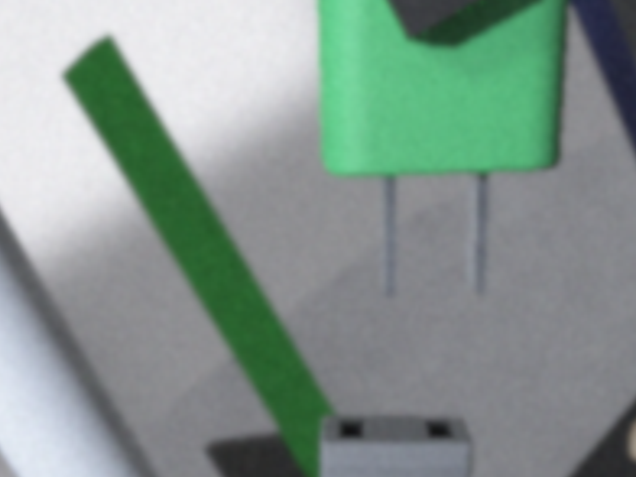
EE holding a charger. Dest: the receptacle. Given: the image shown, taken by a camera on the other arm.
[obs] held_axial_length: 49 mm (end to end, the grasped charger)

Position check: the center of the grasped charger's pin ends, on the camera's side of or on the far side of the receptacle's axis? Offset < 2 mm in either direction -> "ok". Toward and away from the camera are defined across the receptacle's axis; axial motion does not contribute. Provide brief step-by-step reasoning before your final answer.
Leading end at [432, 291], receptacle at [395, 428]
Gap along the axis ≈ 18.7 mm
Pushed straight in, it lands at [427, 414]
Its miss has a component of 14.7 px away from the camera
Scale that way ≈ 2.04 px/mm
Offset = 14.7 / 2.04 = 7.2 mm
Answer: far side
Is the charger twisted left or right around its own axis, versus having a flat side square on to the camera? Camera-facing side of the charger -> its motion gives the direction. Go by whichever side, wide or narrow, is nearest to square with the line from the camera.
right
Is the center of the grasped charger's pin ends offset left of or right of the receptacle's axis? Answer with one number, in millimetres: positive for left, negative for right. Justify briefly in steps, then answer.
Leading end at [432, 291], receptacle at [395, 428]
Gap along the axis ≈ 18.7 mm
Pushed straight in, it lands at [427, 414]
Its miss has a component of 31.9 px right
Scale that way ≈ 6.77 px/mm
Offset = 31.9 / 6.77 = 4.7 mm
Answer: -4.7
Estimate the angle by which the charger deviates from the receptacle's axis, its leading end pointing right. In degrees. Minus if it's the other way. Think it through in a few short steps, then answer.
Leading end at [432, 291]
30 mm back along its center line: [435, 66]
If it were straight, that would be at [440, 66]
The difference has a component of 5.6 px left
At about 7.54 px/mm, that's 5.6 / 7.54 = 0.7 mm
Its back end leans asin(0.7 / 30) = 1° that way, so its leading end points right
Answer: 1
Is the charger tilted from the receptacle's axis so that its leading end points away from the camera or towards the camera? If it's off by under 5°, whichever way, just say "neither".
neither
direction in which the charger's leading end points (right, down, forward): [0.03, 0.92, 0.39]
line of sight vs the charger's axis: 77°
